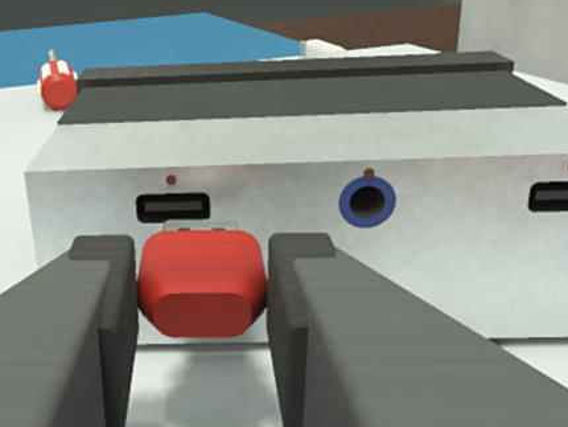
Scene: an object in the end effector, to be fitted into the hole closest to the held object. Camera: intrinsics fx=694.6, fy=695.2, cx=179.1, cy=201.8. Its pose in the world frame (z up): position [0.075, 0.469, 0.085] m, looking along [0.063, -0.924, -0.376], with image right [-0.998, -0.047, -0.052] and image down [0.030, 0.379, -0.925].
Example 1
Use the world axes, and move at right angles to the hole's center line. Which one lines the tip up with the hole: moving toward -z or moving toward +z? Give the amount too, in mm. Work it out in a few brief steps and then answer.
Move to the right ≈ -5.7 mm, along [-0.99, 0.00, -0.13]
Move further from the camera ≈ -0.6 mm, along [0.13, 0.00, -0.99]
z: -5.7 × -0.13 + -0.6 × -0.99 = 1.3 mm
=> +z, 1.3 mm
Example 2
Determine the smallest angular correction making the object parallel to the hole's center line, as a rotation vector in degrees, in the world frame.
[0, 0, -1]
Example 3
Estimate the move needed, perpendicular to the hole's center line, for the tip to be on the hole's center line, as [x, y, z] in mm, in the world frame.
[5.5, 0.0, 1.3]
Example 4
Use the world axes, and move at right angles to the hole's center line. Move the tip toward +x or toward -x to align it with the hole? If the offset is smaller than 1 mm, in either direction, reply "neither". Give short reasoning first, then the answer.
Move to the right ≈ -5.7 mm, along [-0.99, 0.00, -0.13]
Move further from the camera ≈ -0.6 mm, along [0.13, 0.00, -0.99]
x: -5.7 × -0.99 + -0.6 × 0.13 = 5.6 mm
=> +x
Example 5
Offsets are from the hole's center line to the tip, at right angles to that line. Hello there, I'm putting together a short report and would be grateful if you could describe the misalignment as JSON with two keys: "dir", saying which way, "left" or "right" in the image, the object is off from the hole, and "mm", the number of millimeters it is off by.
{"dir": "right", "mm": 5.7}
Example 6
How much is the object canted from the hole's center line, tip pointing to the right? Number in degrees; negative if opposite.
-1
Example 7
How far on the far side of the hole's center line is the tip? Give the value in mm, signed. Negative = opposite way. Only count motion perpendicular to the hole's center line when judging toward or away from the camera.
0.6
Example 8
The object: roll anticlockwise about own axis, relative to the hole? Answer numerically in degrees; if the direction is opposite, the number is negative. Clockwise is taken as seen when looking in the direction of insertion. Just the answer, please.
-2
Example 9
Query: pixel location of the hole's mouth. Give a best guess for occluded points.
(173, 208)
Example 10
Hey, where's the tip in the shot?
(201, 233)
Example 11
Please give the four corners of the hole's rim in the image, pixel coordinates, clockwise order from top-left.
(134, 194), (209, 191), (211, 221), (137, 223)
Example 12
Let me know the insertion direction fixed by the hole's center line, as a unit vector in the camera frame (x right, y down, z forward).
[0.05, -0.38, 0.92]
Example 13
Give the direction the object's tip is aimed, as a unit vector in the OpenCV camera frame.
[0.02, -0.38, 0.93]
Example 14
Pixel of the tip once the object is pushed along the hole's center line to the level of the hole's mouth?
(202, 213)
